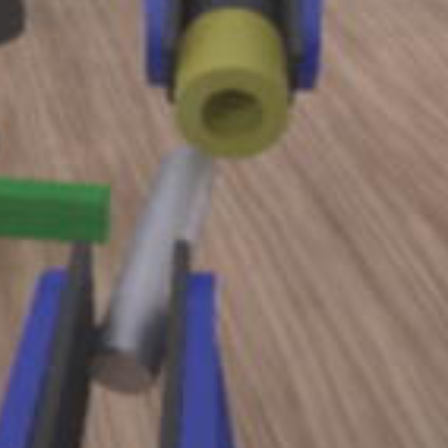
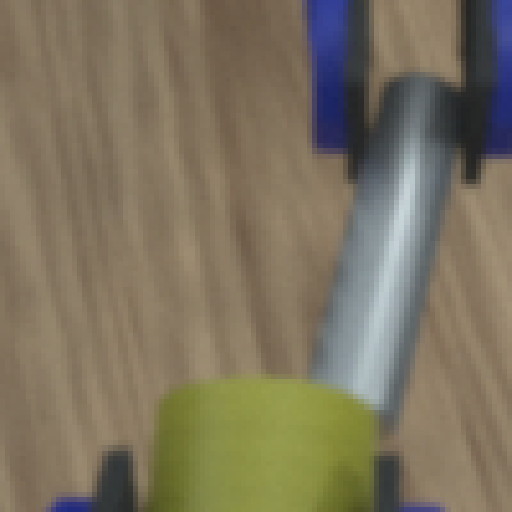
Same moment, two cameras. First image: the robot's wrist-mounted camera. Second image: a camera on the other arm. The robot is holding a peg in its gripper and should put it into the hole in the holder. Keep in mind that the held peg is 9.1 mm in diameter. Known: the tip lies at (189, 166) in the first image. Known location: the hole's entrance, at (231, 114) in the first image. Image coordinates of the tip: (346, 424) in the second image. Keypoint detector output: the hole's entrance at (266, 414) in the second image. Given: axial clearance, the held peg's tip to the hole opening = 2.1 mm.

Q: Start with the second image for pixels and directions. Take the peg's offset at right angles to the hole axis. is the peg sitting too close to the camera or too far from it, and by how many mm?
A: too far from the camera, 8.3 mm
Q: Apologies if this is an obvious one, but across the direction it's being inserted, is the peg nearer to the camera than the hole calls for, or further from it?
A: further
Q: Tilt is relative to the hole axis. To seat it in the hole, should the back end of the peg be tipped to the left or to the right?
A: left
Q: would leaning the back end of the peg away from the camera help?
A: no
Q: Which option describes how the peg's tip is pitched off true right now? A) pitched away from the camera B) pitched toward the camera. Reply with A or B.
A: B
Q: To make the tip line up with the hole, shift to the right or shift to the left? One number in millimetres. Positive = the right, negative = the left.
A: -6.7
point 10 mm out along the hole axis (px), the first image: (232, 158)
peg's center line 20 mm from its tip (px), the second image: (394, 226)
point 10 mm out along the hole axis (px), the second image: (275, 298)
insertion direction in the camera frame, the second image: [-0.01, 0.84, -0.54]
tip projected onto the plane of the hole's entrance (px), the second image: (345, 447)
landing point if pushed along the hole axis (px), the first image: (189, 157)
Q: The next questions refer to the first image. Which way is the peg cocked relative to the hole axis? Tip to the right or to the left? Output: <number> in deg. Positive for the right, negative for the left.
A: 10.8
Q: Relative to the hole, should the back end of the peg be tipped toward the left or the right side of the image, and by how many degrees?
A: Toward the right side, 10.8 degrees
